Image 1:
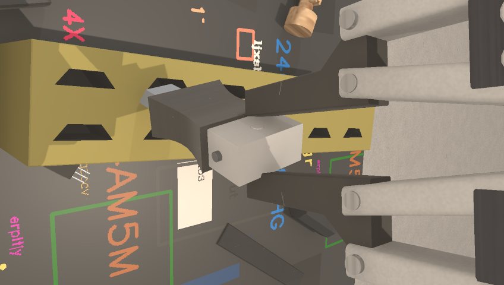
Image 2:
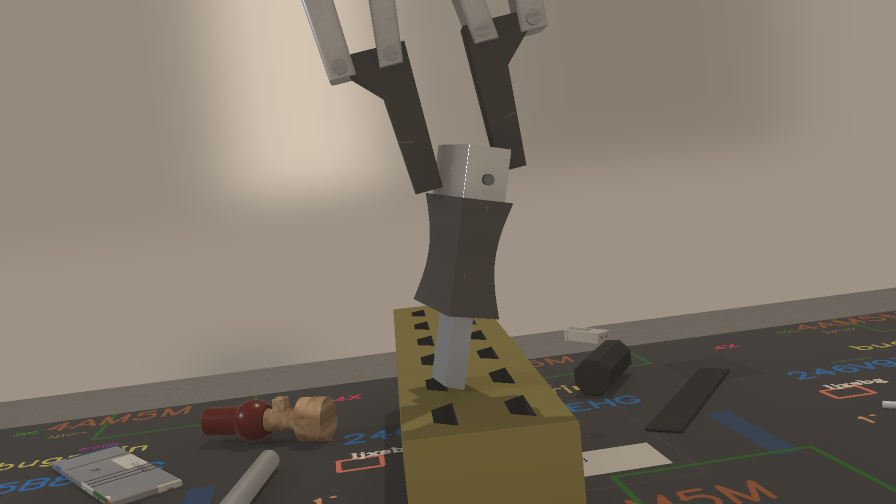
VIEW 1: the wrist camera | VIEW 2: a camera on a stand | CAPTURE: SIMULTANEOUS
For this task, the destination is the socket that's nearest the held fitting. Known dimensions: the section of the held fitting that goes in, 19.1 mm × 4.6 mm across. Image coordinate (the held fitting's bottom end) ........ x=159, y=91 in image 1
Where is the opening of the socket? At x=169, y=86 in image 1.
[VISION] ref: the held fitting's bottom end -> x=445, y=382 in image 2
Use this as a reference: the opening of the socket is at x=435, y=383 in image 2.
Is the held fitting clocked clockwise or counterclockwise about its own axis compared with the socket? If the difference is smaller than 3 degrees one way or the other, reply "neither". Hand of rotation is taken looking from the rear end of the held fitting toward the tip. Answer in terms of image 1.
Counterclockwise
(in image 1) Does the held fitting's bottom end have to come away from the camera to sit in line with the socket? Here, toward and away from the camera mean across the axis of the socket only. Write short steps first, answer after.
Image 1: tip at x=159, y=91, socket at x=169, y=86
Image 2: tip at x=445, y=382, socket at x=435, y=383
Let g be the gap along the axis, d the offset away from image 1's camera, and s the offset downward in image 1
s ≈ 2.8 mm
In image 1 it looks -4.3 mm out along the axis: 0.51 g + 0.86 d - 0.01 s = -4.3
In image 2 it looks 0.2 mm out along the axis: 0.97 g + 0.24 d + 0.01 s = 0.2
Solving: g = 1.6 mm, d = -5.9 mm
Final answer: Yes
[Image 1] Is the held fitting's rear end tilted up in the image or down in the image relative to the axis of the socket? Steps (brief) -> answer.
Tip at x=159, y=91
50 mm back along its center line: x=230, y=131
If it were straight, that would be at x=234, y=99
The difference has a component of 32.2 px down in the image
At about 3.01 px/mm, that's 32.2 / 3.01 = 10.7 mm
Its rear end leans asin(10.7 / 50) = 12° that way, so its tip points up in the image
Final answer: Down
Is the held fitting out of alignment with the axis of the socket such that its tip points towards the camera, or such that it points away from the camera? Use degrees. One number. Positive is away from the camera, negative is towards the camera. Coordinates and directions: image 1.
0
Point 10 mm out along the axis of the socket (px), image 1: x=182, y=87
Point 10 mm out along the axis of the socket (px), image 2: x=432, y=352
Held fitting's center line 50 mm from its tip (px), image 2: x=465, y=217
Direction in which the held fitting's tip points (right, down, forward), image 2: [-0.12, 0.99, 0.07]
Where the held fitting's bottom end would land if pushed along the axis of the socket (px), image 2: x=446, y=387
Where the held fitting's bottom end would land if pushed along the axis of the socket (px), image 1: x=157, y=91
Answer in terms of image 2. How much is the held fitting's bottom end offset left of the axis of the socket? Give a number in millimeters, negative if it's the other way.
-3.0
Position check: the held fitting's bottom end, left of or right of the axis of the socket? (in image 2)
Right
